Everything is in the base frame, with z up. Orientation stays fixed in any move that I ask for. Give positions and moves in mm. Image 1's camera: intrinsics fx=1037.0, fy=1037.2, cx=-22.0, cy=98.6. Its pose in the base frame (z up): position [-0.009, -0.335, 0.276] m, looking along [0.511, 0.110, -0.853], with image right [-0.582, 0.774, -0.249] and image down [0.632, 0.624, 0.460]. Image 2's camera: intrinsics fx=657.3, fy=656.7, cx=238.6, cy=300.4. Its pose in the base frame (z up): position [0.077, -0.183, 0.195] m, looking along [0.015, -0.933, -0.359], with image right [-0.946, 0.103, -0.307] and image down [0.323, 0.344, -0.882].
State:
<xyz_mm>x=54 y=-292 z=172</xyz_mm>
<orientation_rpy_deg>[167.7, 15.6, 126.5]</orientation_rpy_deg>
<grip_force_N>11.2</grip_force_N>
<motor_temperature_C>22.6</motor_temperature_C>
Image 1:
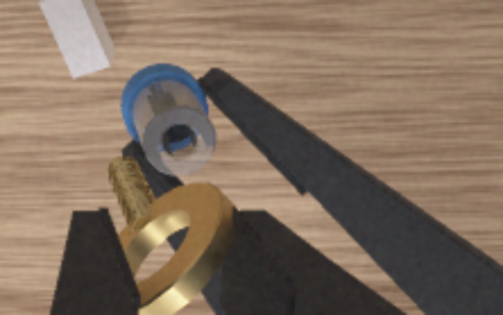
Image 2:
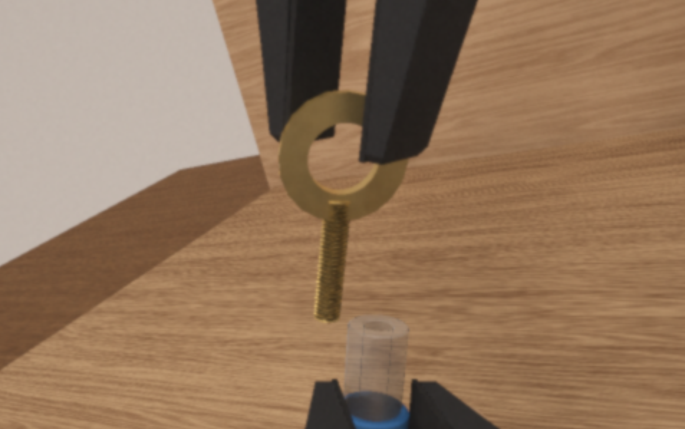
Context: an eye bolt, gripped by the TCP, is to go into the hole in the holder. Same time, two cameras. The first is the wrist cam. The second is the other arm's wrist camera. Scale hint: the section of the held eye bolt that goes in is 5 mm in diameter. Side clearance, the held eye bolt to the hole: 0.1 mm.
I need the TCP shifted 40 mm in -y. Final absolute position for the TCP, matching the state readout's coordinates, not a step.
x=54 y=-332 z=172
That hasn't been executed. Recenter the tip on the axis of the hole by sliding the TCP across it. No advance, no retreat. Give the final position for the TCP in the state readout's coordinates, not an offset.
x=46 y=-288 z=169
